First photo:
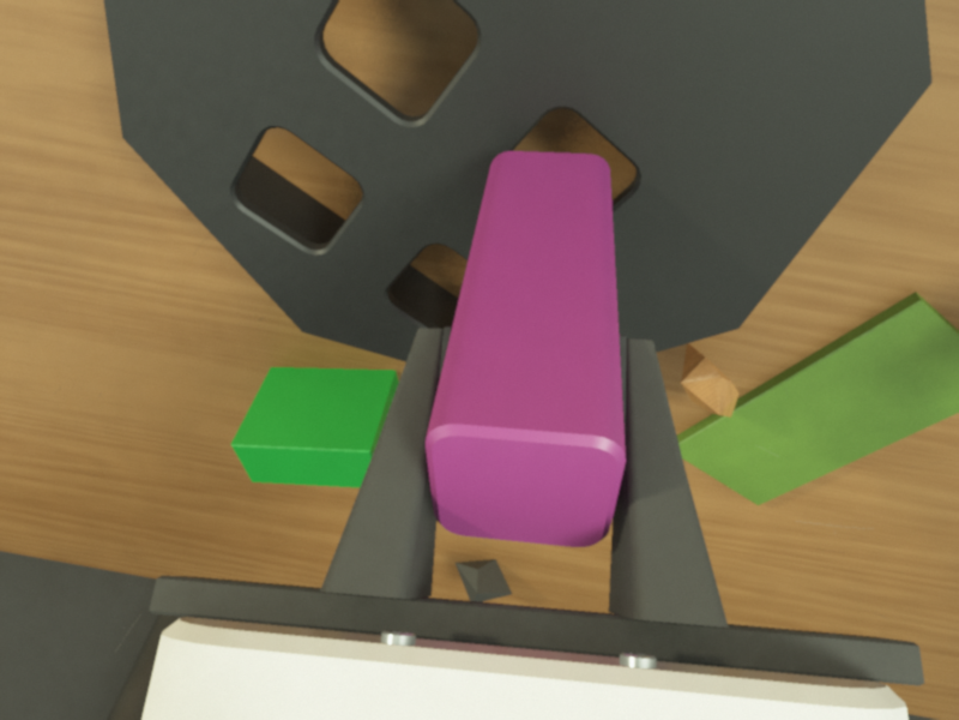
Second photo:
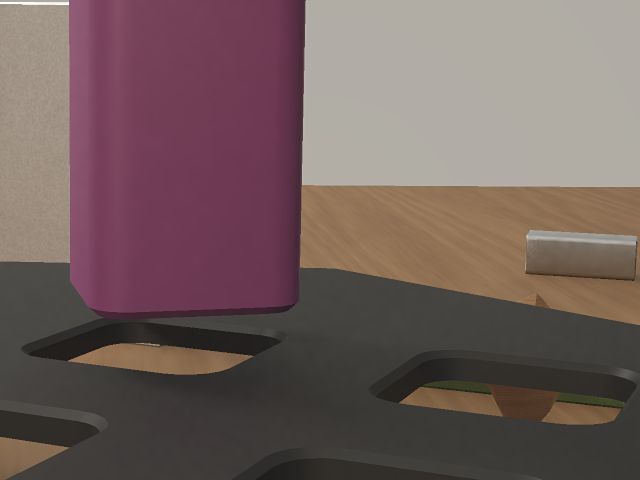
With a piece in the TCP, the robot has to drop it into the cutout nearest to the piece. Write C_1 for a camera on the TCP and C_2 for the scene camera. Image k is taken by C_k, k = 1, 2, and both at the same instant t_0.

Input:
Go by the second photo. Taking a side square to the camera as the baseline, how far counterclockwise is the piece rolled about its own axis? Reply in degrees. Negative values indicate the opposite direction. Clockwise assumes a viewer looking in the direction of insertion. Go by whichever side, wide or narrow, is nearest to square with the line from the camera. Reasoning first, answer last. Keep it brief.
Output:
Across its tip, its midline runs from (86, 300) to (271, 294)
Square to the camera, that would run from (86, 297) to (274, 297)
So it's rolled about 12° counterclockwise
=> 12
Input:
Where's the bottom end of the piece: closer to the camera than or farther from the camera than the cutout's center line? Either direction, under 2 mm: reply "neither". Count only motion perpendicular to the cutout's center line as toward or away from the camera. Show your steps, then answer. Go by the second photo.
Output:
The second photo: tip at (181, 297), cutout at (158, 341)
The first photo: tip at (547, 204), cutout at (562, 182)
Let g be the gap along the axis, d the offset away from the second photo's camera, and s the offset to the right in the second photo
s ≈ 3.3 mm
In the second photo it looks 6.5 mm out along the axis: 0.97 g + 0.22 d = 6.5
In the first photo it looks -3.5 mm across the axis (right is positive): 0.98 d - 0.21 s = -3.5
Solving: g = 7.4 mm, d = -2.9 mm
=> closer
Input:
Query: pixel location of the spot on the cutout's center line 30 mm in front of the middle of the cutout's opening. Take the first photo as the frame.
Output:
(558, 245)
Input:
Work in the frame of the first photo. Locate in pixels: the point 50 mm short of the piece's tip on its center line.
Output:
(536, 330)
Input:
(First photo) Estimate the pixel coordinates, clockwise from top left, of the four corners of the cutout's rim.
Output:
(560, 100), (646, 178), (564, 251), (482, 186)
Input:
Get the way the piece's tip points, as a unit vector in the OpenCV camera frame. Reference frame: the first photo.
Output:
[0.12, -0.69, 0.72]
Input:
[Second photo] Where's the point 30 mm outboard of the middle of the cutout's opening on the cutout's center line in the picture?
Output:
(159, 140)
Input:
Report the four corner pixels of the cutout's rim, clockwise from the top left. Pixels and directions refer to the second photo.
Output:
(11, 352), (120, 313), (293, 332), (204, 376)
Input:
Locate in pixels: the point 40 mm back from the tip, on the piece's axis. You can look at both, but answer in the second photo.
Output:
(183, 21)
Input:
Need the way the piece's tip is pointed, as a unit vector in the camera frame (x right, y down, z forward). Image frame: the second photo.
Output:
[-0.02, 0.99, 0.15]
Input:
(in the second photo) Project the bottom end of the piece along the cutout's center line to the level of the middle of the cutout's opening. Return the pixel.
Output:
(180, 346)
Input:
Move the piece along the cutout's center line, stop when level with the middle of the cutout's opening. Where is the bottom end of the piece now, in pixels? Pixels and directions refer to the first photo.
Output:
(548, 191)
